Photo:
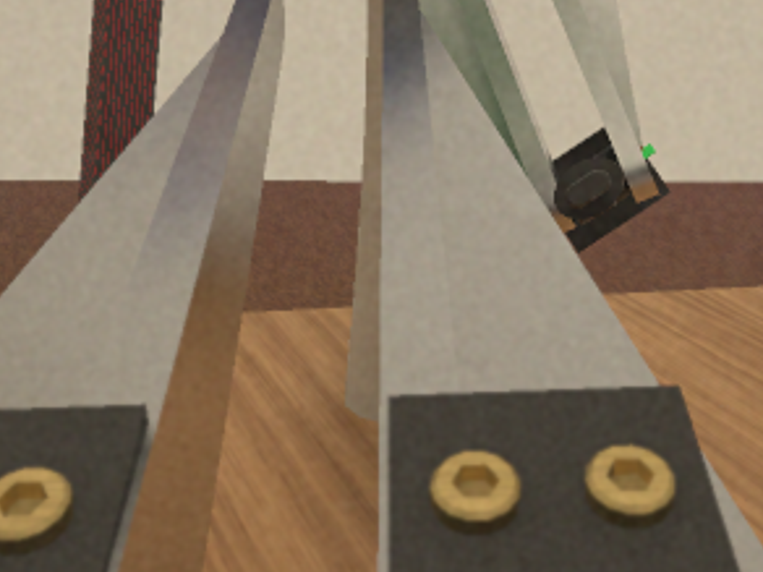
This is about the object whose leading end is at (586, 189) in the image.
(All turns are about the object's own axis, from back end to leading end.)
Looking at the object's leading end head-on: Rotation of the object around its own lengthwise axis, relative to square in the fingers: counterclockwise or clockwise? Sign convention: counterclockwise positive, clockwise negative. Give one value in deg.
+12
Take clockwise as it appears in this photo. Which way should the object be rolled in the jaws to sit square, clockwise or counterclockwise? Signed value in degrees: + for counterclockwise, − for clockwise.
-12
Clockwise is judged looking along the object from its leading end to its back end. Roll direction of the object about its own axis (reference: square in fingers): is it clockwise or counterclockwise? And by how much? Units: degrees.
12 degrees counterclockwise
